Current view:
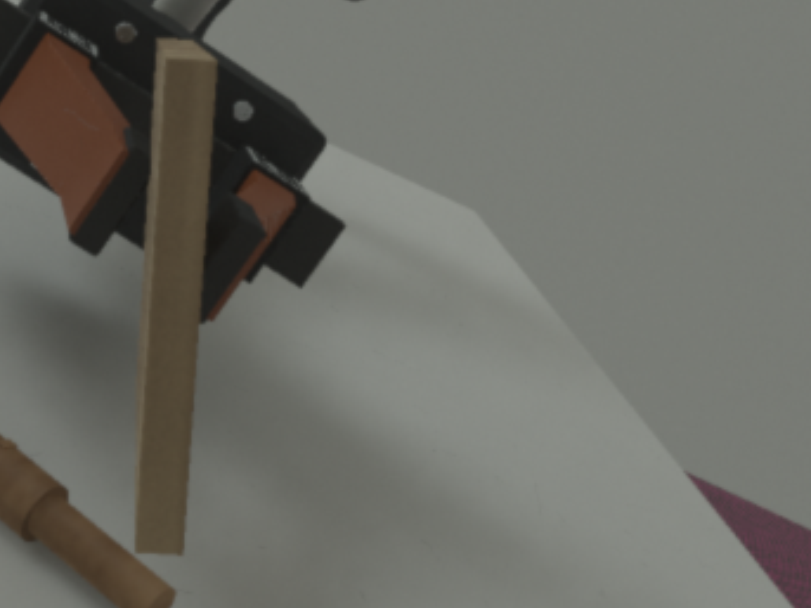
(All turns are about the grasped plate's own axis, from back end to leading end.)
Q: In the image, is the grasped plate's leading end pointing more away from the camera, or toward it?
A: Toward
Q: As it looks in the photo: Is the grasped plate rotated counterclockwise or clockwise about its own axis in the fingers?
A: Counterclockwise
